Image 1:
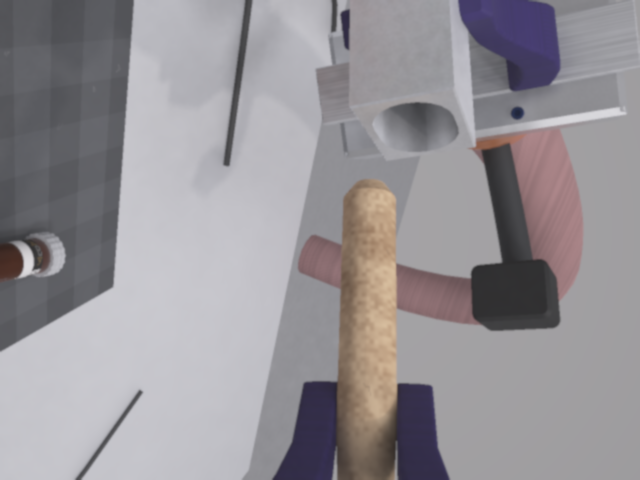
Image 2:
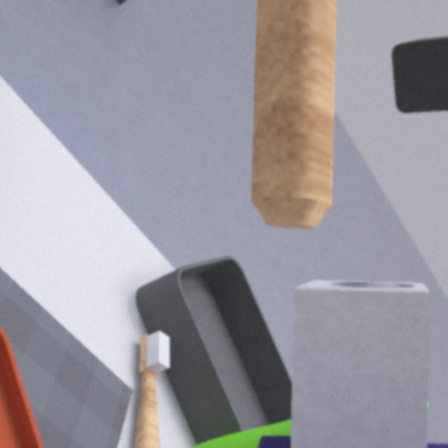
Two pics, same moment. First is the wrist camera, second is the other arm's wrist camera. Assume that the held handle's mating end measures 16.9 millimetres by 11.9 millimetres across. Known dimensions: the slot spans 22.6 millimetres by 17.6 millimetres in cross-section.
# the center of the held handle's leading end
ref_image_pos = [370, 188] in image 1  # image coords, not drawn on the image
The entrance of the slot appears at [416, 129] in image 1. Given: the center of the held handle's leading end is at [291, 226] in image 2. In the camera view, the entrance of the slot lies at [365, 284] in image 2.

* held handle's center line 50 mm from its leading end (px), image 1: [367, 412]
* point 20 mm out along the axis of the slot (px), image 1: [419, 213]
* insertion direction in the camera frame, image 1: [0.02, -0.94, 0.34]
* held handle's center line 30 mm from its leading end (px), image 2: [295, 54]
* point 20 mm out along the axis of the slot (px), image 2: [367, 173]
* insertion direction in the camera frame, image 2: [-0.02, 1.00, 0.02]
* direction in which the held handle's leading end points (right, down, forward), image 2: [-0.03, 1.00, -0.03]
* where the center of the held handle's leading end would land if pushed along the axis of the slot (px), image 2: [290, 284]
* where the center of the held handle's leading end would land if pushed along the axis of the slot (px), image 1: [369, 149]
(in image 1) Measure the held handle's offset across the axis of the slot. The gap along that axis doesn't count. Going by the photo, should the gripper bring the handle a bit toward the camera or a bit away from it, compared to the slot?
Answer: A bit toward the camera, 9.3 mm.
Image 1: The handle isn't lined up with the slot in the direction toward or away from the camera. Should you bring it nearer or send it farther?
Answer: Nearer
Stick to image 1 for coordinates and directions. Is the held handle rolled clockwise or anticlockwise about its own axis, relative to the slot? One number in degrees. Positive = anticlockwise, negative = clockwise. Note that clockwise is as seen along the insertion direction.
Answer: -15.8
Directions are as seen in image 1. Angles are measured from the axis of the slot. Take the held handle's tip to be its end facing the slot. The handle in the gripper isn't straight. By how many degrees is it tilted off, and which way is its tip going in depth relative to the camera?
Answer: 2.7°, tip away from the camera
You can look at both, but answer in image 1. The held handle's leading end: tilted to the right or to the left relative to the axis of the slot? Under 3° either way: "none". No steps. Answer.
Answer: none
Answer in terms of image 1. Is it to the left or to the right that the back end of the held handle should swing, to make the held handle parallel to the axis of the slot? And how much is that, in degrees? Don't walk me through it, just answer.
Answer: right, 0.8°
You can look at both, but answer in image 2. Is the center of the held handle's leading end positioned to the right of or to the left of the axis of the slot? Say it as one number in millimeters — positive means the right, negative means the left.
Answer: -13.3
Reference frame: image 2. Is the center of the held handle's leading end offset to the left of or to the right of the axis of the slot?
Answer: left
